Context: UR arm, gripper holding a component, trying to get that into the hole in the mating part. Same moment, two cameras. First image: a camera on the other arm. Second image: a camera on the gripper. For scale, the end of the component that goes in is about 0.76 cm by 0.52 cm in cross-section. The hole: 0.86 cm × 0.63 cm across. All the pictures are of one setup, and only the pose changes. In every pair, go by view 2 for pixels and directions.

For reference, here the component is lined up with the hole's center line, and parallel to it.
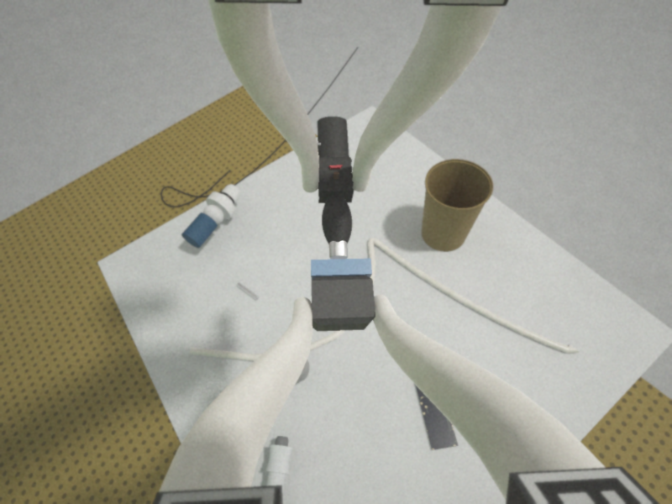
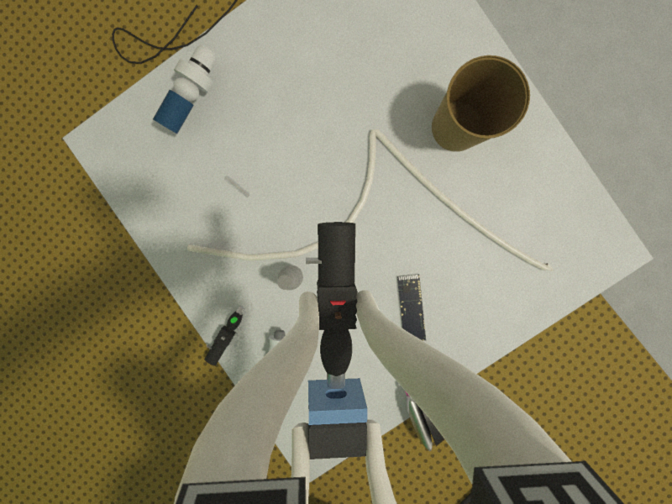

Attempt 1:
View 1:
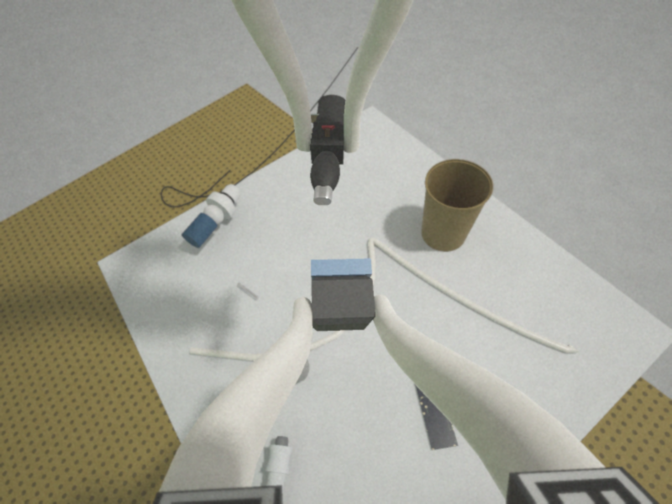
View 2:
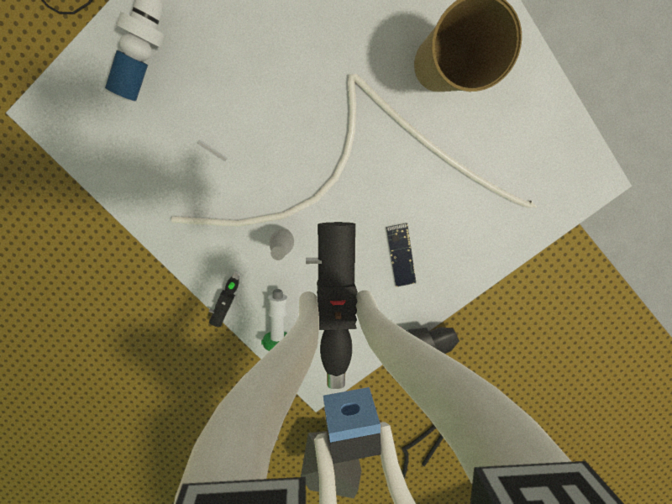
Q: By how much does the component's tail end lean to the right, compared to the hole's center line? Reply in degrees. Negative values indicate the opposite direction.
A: 5
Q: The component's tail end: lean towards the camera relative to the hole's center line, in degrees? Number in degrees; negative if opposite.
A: -15
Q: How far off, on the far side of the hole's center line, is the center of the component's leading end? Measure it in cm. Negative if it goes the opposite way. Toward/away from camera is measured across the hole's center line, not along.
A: -0.81
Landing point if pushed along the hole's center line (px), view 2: (340, 425)
